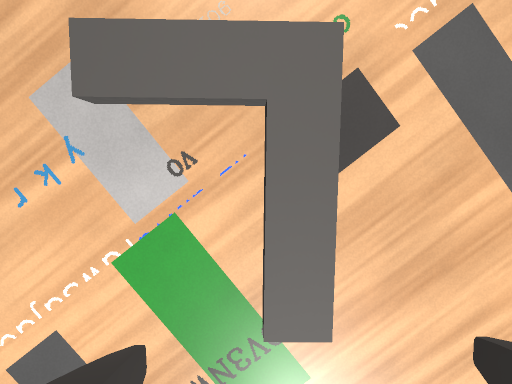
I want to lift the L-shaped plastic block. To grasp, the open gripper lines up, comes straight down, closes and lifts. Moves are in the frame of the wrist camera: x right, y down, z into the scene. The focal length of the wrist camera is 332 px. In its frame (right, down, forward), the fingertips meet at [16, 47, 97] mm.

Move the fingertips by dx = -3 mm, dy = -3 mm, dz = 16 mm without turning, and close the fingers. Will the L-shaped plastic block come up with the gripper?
Yes
